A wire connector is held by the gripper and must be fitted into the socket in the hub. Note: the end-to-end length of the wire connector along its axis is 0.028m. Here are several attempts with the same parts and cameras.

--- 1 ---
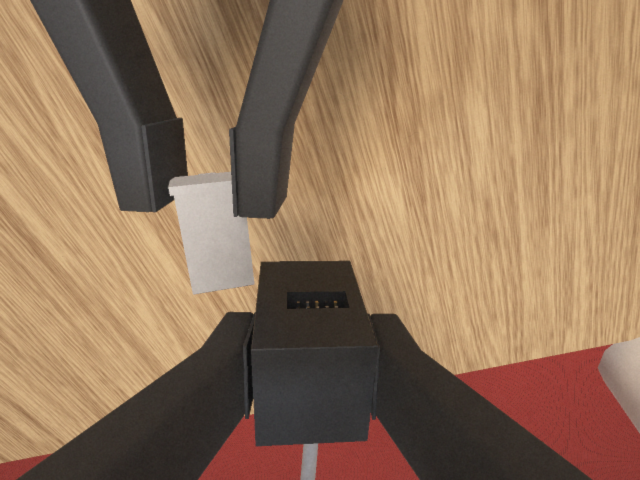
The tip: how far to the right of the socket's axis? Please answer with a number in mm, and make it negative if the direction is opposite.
-25
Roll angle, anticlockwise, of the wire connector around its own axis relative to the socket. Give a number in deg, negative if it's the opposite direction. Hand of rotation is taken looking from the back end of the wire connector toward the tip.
10
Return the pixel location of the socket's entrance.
[317, 299]

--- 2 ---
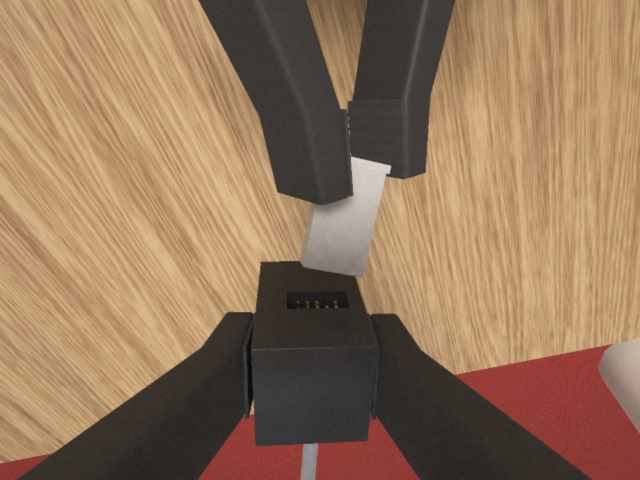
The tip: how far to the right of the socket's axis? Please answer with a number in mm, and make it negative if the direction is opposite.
3
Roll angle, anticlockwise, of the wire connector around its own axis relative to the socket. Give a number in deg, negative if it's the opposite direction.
3
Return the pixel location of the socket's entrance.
[317, 299]

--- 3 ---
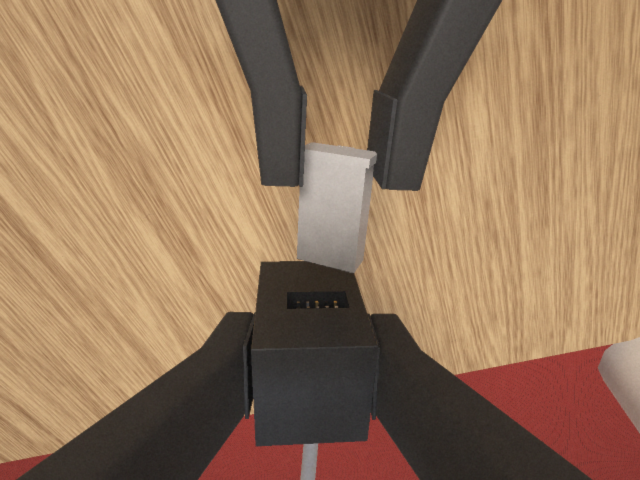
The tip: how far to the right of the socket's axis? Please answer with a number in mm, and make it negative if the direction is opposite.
3
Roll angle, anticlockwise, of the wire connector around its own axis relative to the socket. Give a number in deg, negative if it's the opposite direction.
-27
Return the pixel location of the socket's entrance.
[317, 299]

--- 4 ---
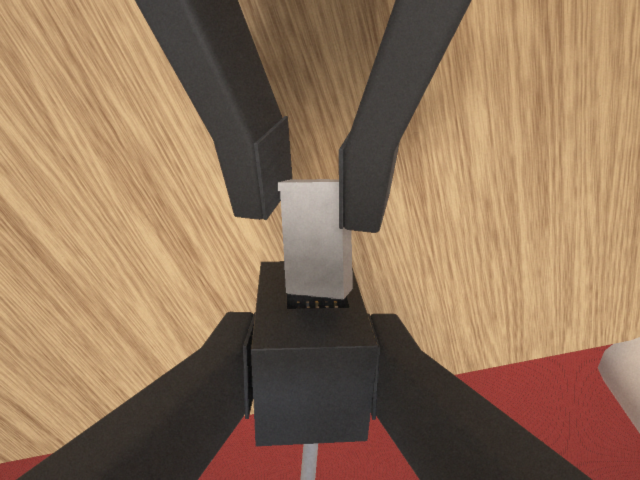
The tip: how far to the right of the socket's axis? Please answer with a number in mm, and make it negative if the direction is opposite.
0
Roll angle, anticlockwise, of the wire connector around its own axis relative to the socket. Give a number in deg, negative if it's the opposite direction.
-25
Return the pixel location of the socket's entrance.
[317, 299]

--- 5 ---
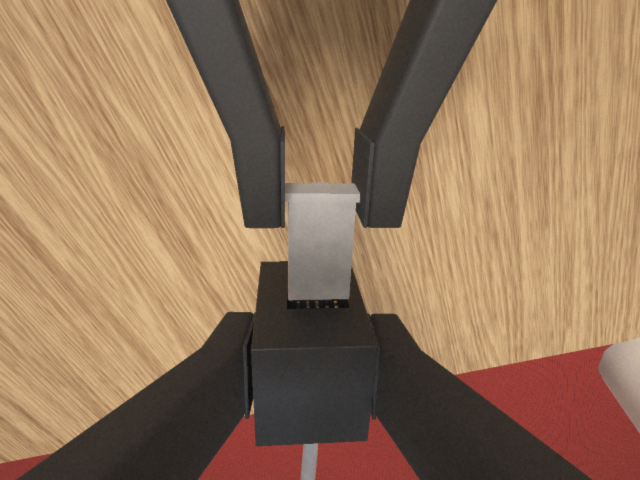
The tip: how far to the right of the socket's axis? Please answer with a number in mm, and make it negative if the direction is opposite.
0
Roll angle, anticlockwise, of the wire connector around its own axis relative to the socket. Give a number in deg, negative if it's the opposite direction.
0
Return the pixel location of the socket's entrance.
[317, 299]

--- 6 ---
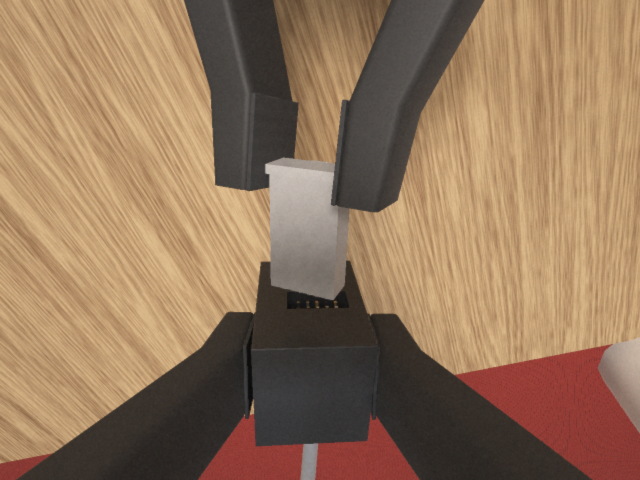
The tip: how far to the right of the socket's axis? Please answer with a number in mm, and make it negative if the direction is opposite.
-2
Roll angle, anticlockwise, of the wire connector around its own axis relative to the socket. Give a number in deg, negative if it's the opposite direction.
-27
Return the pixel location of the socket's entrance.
[317, 299]

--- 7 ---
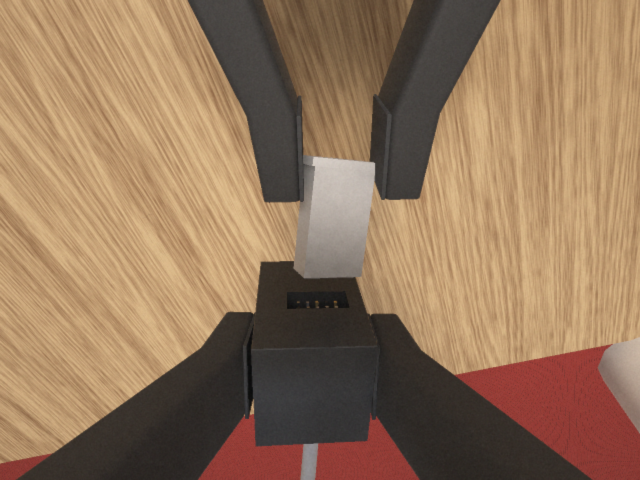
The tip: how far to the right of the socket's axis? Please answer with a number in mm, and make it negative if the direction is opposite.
2
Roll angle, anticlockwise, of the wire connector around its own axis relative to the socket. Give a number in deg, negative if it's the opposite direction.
17
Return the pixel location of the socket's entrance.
[317, 299]

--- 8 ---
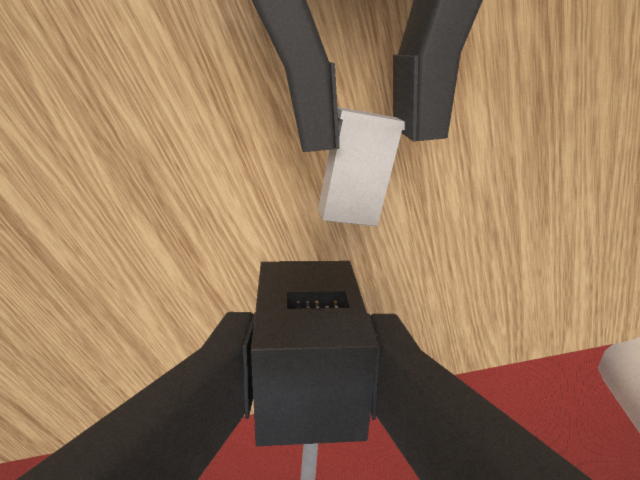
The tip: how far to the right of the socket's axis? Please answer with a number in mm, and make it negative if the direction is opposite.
7
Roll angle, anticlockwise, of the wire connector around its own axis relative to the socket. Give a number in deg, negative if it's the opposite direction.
6
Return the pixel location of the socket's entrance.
[317, 299]
